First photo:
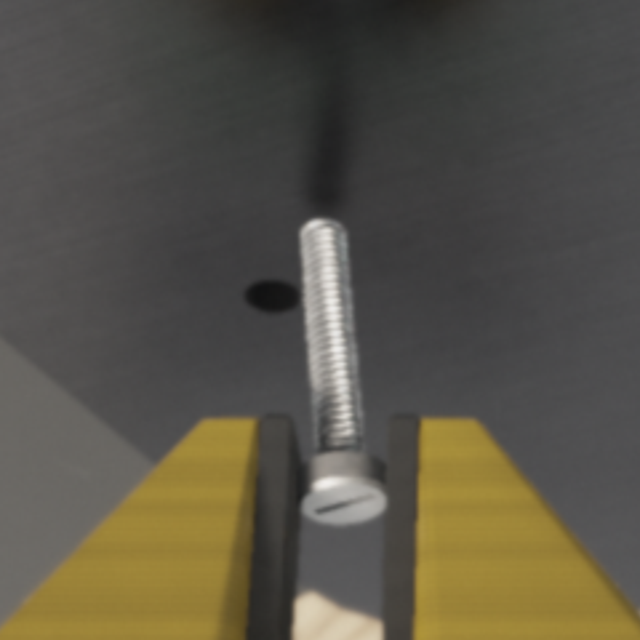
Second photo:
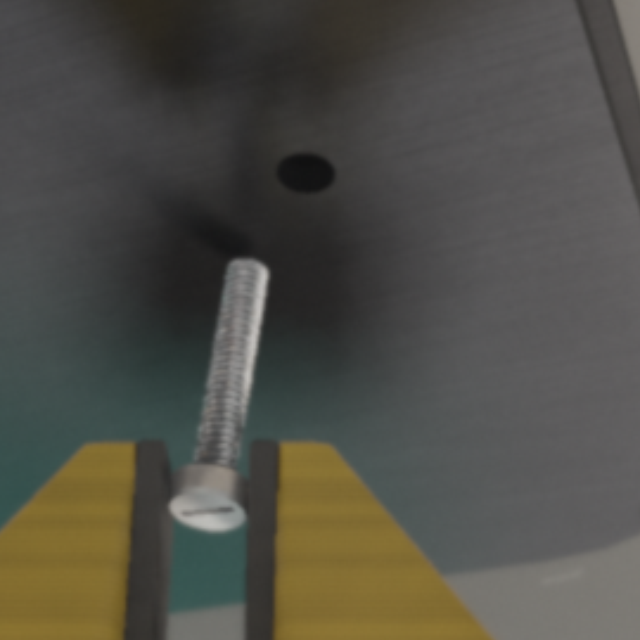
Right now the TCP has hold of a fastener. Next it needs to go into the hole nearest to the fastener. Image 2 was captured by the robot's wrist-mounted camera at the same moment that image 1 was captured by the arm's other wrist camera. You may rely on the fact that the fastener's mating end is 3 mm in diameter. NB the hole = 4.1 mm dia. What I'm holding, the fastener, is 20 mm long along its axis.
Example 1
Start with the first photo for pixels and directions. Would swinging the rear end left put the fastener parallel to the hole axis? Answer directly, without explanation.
Yes

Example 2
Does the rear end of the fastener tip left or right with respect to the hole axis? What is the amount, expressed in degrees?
Right, 4°

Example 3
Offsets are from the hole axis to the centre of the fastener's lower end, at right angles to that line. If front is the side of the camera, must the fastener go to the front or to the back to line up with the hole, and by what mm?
To the back, 9.4 mm.

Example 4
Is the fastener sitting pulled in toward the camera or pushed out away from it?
Pulled in toward the camera, 9.4 mm.

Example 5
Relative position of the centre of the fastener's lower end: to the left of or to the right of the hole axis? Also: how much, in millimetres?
Right, 3.3 mm

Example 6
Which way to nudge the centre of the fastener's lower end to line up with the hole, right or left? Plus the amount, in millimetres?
Left, 3.3 mm
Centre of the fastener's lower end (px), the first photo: (323, 232)
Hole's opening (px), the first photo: (272, 296)
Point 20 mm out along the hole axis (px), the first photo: (265, 548)
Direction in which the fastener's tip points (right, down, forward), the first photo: [-0.11, -0.90, 0.43]
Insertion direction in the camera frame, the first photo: [-0.03, -0.90, 0.44]
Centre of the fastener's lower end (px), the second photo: (247, 270)
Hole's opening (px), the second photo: (305, 173)
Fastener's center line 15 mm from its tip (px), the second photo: (218, 444)
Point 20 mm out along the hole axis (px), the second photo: (292, 423)
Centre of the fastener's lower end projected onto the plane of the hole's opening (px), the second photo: (248, 255)
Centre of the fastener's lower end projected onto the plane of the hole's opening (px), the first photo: (323, 215)

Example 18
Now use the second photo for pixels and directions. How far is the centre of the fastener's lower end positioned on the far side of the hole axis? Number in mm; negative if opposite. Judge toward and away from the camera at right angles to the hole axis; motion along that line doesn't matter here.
9.3

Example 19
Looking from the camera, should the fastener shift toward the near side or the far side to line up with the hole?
Near side

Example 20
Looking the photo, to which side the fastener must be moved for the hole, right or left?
Right
